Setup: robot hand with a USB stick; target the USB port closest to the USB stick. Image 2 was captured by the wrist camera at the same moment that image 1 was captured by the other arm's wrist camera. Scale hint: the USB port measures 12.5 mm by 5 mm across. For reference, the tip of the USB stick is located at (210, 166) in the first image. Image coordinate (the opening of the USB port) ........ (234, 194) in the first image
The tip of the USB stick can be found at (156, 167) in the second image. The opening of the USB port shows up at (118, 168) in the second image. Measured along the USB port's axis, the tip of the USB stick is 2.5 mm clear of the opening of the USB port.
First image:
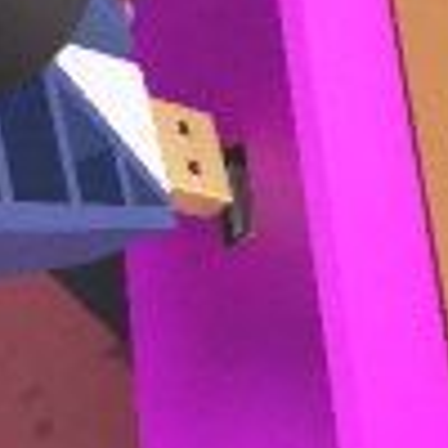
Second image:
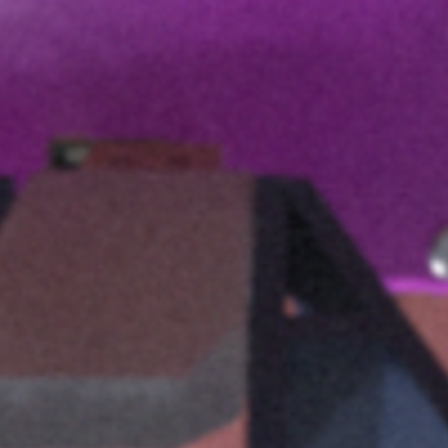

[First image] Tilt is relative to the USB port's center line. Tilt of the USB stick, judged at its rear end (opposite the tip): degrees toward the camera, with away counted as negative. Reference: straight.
4.0°
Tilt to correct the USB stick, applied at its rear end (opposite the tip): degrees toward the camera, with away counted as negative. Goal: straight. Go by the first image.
-4.0°
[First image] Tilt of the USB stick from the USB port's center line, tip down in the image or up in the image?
up
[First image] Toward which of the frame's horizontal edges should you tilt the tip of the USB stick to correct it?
Toward the bottom edge
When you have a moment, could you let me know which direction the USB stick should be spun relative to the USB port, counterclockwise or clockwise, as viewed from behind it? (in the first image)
Clockwise
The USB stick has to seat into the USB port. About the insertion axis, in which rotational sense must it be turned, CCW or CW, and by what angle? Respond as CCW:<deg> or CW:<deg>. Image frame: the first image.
CW:3.6
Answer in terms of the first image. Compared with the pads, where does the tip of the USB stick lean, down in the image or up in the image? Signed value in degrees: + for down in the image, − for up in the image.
0.0
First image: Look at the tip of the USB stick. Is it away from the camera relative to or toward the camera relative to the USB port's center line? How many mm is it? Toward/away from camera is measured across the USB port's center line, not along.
away, 3 mm
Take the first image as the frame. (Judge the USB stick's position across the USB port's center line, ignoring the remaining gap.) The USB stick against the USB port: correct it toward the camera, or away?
toward the camera
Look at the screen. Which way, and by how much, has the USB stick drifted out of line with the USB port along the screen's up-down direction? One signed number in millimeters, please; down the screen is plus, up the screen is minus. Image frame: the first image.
-2 mm
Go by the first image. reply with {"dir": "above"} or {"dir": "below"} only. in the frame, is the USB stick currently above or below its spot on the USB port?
{"dir": "above"}
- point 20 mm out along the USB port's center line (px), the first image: (107, 142)
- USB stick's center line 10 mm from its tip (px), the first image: (148, 150)
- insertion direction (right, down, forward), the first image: [0.76, 0.26, 0.60]
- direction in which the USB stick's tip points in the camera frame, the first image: [0.75, 0.15, 0.64]
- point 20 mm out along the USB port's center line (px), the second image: (118, 244)
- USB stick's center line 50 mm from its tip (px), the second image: (81, 412)
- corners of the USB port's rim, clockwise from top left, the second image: (51, 140), (187, 144), (184, 195), (48, 192)
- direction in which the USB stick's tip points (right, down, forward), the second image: [-0.04, -0.15, 0.99]
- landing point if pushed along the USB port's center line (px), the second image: (155, 158)
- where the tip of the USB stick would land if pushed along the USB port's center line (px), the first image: (225, 173)
